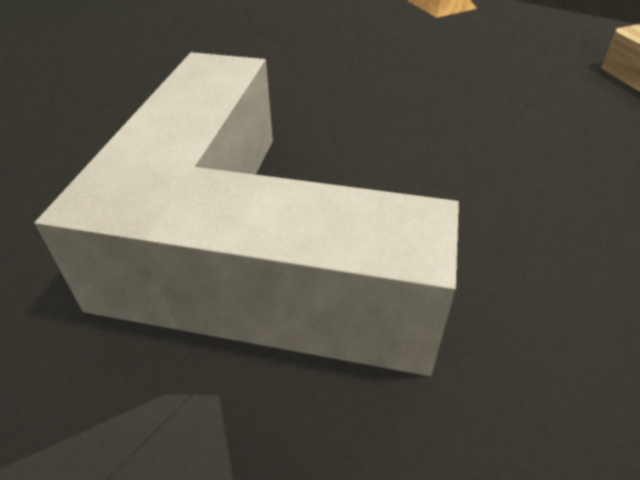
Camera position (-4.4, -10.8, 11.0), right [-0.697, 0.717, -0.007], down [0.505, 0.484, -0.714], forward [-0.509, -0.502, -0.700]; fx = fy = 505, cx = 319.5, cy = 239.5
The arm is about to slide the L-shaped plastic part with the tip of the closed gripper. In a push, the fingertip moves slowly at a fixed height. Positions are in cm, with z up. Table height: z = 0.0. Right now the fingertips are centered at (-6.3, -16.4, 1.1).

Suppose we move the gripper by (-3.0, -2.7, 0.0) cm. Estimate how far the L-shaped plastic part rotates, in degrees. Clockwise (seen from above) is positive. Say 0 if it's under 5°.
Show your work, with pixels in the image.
The push goes from (193, 403) to (225, 262).
In the image, it goes mostly up.
The center of mass is at (231, 207). Projected to the push's height, it's at (233, 221).
The push's line passes through the center of mass.
Pushing up, through the center of mass, slides it with almost no turn.
Answer: 0

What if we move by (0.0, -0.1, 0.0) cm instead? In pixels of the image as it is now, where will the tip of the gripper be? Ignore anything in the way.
(190, 400)

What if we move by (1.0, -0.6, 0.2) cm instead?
(132, 411)

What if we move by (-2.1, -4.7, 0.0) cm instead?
(157, 243)
